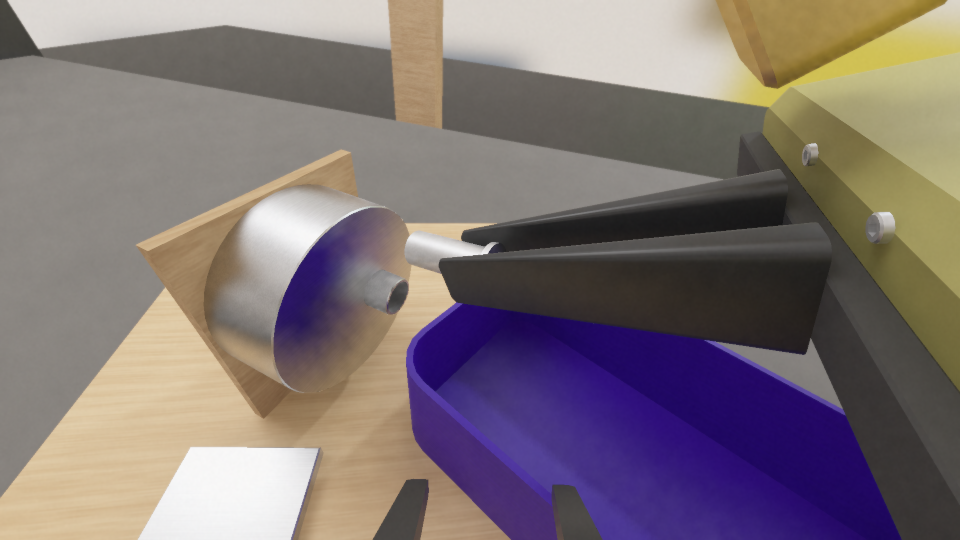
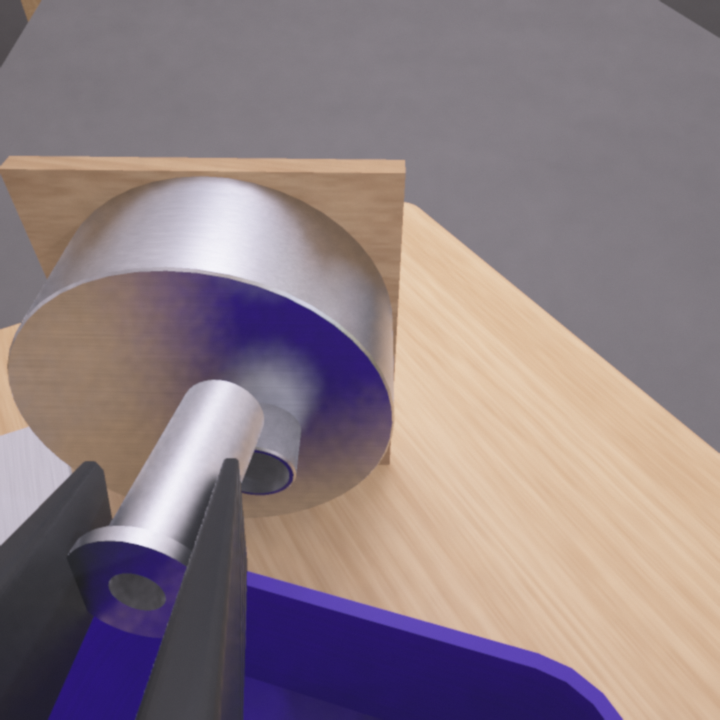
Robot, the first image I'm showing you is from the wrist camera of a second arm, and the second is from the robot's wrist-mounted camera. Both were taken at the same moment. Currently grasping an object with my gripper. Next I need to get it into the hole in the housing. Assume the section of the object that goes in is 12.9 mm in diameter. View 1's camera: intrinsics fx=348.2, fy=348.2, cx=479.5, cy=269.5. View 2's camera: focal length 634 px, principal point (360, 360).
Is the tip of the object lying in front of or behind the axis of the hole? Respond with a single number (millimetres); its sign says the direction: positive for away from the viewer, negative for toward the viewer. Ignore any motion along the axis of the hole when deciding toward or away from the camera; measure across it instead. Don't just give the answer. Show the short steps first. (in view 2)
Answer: View 2: tip at (223, 413), hole at (253, 473)
View 1: tip at (416, 248), hole at (398, 297)
Let g be the gap along the axis, d the offset away from view 2's camera, and s the offset to the right in view 2
s ≈ -7.1 mm
In view 2 it looks -8.3 mm out along the axis: 0.83 g + 0.56 d + 0.02 s = -8.3
In view 1 it looks -18.8 mm across the axis (down is positive): 0.78 d - 0.62 s = -18.8
Solving: g = 10.2 mm, d = -29.7 mm
So: -29.7

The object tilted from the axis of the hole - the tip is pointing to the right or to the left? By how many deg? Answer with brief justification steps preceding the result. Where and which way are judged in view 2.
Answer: Tip at (223, 413)
30 mm back along its center line: (145, 575)
If it were straight, that would be at (180, 603)
The difference has a component of 37.7 px to the left
At about 8.62 px/mm, that's 37.7 / 8.62 = 4.4 mm
Its back end leans asin(4.4 / 30) = 8° that way, so its tip points to the right
So: 8° right

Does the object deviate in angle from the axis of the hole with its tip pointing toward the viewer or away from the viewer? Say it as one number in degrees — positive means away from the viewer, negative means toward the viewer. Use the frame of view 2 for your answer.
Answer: 9

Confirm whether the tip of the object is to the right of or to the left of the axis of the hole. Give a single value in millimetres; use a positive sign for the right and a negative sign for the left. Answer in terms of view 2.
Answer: -7.1
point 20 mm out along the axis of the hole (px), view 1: (439, 314)
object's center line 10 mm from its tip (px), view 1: (438, 254)
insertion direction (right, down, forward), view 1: [-0.90, -0.34, 0.27]
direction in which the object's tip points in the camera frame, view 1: [-0.85, -0.24, 0.46]
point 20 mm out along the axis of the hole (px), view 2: (238, 566)
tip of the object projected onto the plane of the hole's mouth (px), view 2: (234, 367)
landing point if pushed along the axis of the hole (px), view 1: (393, 239)

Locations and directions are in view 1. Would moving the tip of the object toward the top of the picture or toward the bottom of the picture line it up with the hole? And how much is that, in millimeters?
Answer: 20.5 mm down

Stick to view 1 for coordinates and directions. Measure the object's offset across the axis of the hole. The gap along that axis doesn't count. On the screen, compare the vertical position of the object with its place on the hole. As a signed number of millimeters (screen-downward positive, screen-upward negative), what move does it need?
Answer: +20.5 mm

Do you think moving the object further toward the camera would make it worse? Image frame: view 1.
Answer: Yes

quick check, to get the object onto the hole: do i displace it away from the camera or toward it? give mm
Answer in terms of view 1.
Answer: away from the camera, 22.6 mm
